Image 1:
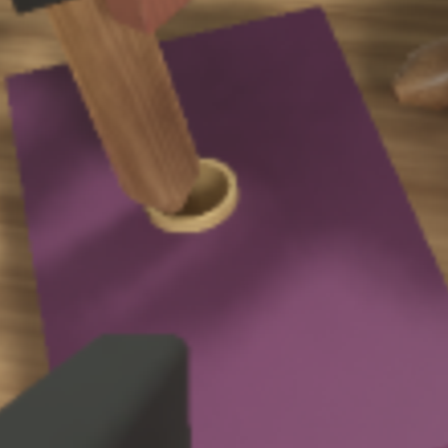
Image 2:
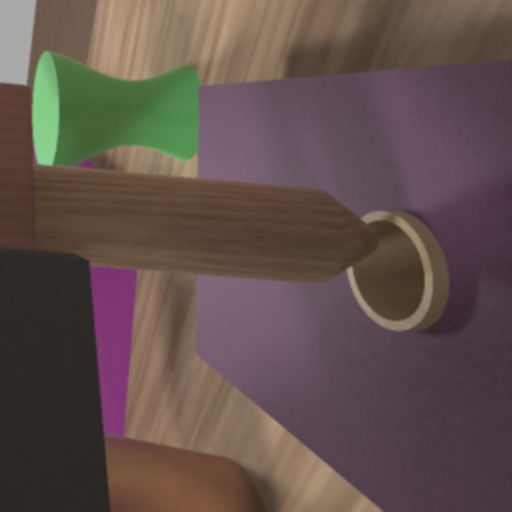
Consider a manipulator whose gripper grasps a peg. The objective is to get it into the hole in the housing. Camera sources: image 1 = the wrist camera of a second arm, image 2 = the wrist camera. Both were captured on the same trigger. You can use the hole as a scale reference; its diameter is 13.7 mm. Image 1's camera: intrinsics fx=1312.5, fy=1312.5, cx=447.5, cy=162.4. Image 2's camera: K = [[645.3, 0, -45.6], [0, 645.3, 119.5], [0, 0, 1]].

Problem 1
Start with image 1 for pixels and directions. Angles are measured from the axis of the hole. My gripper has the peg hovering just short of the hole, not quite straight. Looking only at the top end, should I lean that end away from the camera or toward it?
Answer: Away from the camera.

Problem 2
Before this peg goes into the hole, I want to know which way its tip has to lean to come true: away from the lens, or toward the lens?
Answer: Toward the lens

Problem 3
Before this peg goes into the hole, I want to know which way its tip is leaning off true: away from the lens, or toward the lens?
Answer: Away from the lens

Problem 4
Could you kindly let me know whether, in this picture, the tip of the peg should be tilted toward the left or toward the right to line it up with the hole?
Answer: The tip should be tilted toward the left.

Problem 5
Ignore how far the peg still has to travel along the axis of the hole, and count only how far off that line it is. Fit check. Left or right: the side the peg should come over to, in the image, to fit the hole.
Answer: Right

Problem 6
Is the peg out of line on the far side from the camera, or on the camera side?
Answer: On the camera side, 3.0 mm.

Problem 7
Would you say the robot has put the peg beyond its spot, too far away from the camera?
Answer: No
